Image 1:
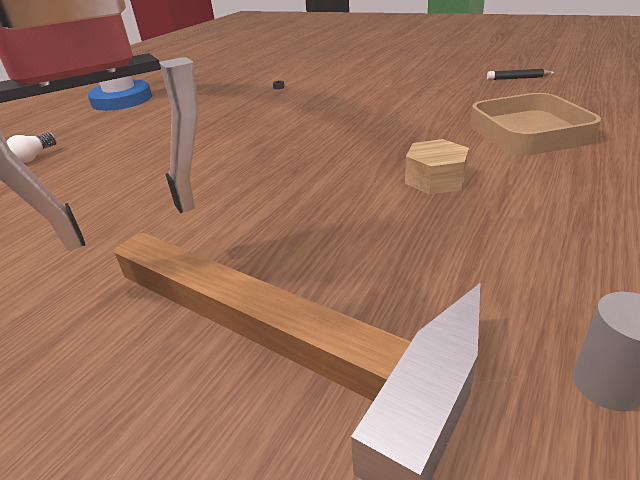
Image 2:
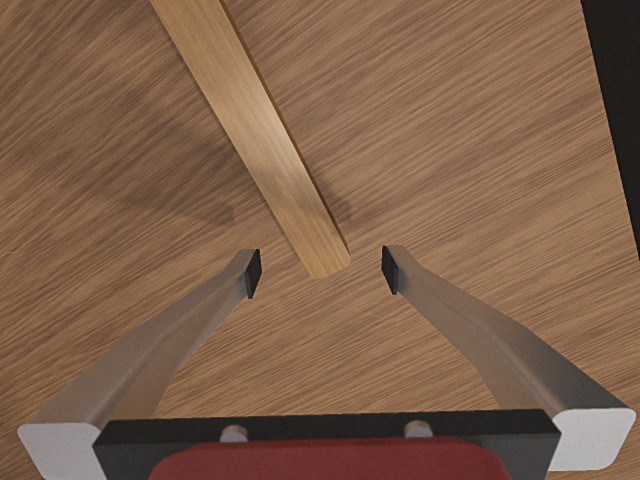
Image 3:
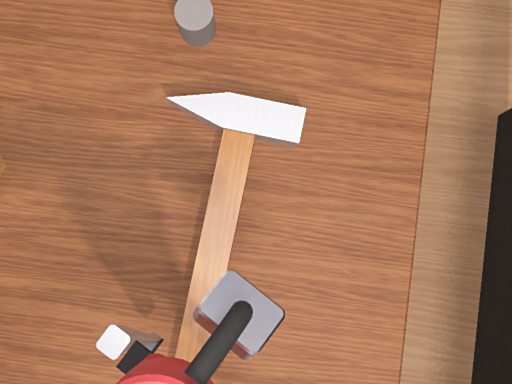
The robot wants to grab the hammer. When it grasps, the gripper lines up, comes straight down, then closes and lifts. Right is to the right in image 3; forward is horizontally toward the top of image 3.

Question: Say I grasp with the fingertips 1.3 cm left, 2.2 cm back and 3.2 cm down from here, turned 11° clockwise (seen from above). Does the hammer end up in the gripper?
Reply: No.
